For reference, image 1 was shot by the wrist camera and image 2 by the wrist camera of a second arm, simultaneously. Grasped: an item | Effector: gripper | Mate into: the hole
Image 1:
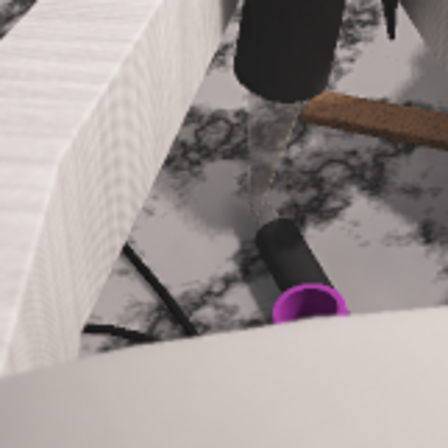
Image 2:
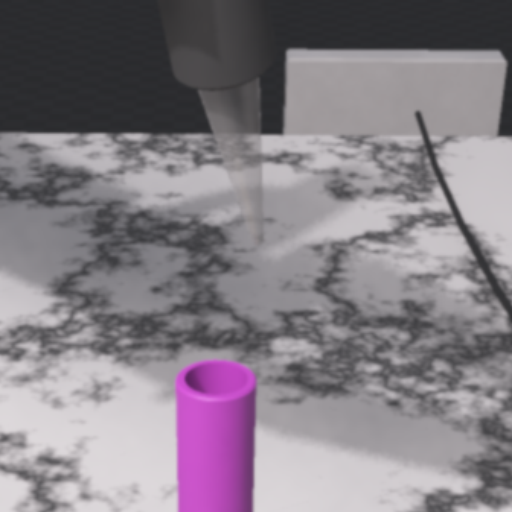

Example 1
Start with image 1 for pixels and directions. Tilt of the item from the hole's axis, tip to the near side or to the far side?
far side
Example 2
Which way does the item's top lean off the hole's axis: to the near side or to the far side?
near side
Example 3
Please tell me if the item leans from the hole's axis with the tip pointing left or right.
left
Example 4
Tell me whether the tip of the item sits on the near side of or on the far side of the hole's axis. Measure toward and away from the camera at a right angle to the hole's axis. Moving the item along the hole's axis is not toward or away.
far side
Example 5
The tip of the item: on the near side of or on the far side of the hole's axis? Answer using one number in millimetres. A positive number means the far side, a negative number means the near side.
4.2
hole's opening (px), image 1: (308, 310)
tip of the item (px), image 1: (253, 213)
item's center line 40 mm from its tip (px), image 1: (285, 47)
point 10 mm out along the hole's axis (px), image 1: (303, 278)
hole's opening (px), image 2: (216, 378)
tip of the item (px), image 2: (258, 240)
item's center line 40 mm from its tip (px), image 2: (218, 30)
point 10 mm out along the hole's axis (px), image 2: (216, 330)
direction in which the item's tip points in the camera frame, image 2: [0.18, 0.69, 0.70]
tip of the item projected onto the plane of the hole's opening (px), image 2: (255, 368)
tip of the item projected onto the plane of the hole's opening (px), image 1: (270, 301)
